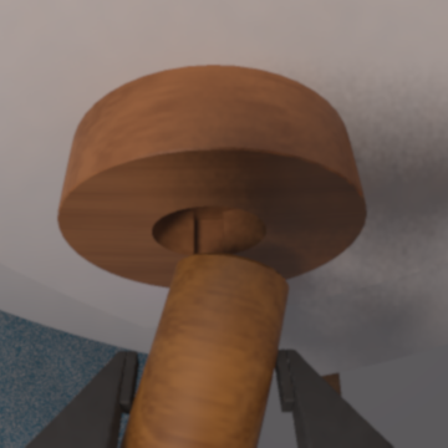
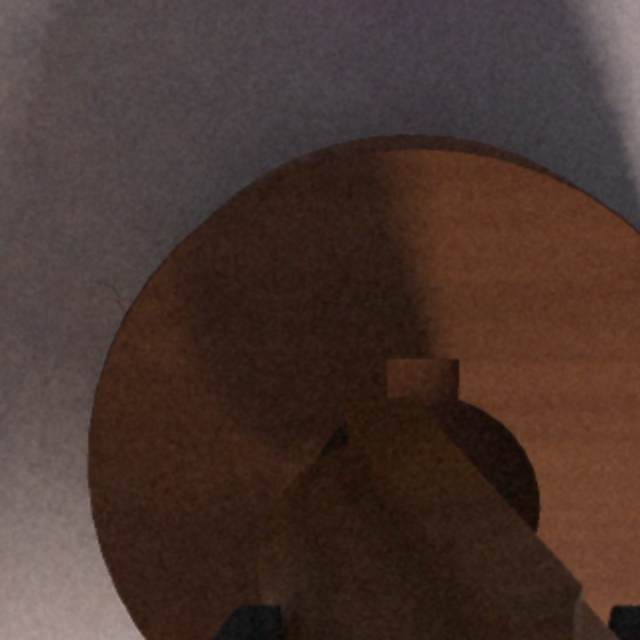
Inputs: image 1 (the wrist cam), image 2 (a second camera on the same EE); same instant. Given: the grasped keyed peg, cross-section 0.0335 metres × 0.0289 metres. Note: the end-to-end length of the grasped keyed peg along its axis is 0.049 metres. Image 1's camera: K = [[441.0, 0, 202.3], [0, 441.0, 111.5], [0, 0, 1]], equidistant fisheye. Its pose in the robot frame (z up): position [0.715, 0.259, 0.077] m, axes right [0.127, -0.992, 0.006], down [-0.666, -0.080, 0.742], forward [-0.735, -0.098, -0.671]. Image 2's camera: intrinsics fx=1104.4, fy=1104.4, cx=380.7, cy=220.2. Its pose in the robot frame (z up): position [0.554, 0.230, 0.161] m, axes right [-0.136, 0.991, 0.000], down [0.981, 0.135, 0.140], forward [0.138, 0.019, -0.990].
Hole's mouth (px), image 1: (209, 234)
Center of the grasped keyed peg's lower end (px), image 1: (233, 276)
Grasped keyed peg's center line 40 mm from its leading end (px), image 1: (193, 431)
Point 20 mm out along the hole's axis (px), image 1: (210, 306)
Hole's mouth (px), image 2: (422, 508)
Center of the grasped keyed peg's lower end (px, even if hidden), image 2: (376, 550)
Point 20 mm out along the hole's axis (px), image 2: (429, 579)
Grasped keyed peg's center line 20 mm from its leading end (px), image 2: (425, 636)
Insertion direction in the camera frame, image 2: [0.00, -0.14, 0.99]
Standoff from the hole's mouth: 12 mm
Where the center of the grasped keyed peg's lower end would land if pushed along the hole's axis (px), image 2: (377, 509)
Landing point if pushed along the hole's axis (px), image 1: (231, 233)

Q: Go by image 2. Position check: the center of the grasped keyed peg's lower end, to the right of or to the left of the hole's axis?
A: Left

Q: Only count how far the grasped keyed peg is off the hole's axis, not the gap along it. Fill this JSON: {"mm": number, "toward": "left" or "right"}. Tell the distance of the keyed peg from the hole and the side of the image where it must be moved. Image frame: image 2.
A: {"mm": 6, "toward": "right"}

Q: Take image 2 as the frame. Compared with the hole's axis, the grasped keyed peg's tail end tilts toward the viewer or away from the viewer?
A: Away

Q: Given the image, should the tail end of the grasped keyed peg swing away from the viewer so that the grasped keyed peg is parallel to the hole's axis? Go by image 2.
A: No

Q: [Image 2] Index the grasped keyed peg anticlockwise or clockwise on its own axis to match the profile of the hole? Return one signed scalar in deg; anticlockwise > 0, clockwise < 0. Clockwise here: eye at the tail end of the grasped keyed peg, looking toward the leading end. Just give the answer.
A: 0
